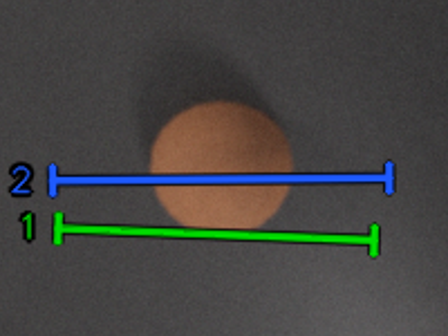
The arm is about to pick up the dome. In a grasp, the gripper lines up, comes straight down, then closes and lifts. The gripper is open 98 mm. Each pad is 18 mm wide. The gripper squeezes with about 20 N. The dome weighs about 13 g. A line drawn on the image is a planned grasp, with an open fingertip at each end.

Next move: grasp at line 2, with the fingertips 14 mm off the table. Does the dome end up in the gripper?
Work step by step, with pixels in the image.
Open fingertips: (52, 180) and (389, 177)
Way in: clear.
The fingers overlap it by 7 mm from their tips.
They meet a corner or a slope.
That's too steep for friction to hold.
Answer: No
